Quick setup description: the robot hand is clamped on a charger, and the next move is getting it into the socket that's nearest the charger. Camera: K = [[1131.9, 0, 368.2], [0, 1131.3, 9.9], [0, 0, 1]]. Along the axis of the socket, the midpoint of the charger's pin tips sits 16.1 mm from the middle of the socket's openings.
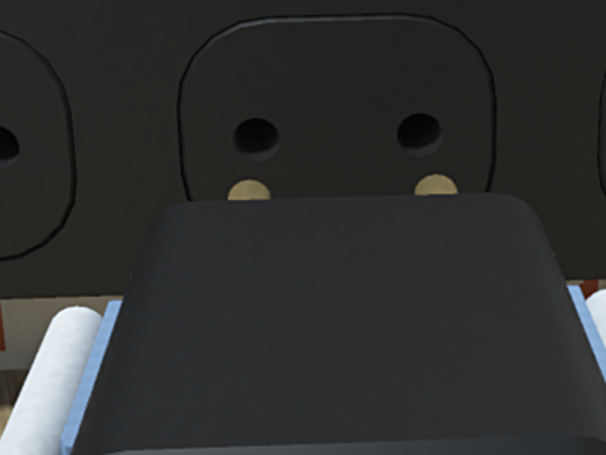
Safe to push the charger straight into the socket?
Yes. It's lined up and straight, so slide it straight in.

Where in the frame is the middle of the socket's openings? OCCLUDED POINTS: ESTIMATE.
x=338, y=137

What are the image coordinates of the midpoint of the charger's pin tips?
x=342, y=195

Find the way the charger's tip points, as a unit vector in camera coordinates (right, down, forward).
[-0.03, -0.27, 0.96]

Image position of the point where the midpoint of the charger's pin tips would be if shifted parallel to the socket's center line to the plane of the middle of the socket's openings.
x=340, y=135

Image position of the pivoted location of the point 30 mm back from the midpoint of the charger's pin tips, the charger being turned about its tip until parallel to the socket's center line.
x=349, y=361
